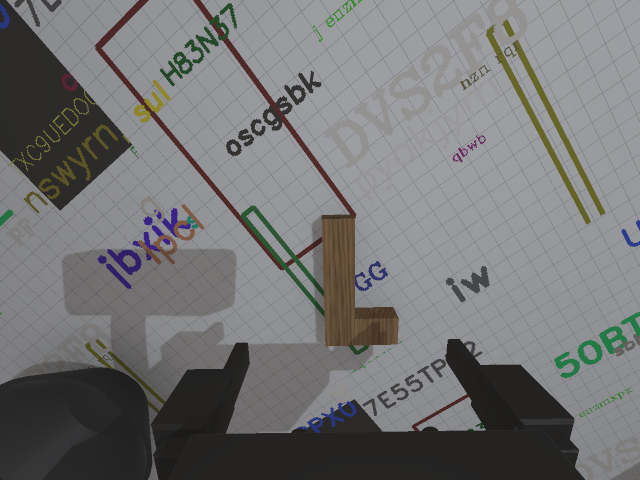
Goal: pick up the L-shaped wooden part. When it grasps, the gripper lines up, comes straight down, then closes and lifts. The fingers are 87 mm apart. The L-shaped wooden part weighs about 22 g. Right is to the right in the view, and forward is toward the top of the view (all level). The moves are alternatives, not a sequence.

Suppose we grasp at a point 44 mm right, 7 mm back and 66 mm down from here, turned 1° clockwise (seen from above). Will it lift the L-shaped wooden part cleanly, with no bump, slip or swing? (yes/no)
no

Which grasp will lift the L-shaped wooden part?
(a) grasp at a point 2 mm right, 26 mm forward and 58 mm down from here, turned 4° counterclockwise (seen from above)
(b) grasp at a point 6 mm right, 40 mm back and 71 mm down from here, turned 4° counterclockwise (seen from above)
(b)

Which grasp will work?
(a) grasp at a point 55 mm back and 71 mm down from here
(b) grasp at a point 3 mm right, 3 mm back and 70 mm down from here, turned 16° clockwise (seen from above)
(b)
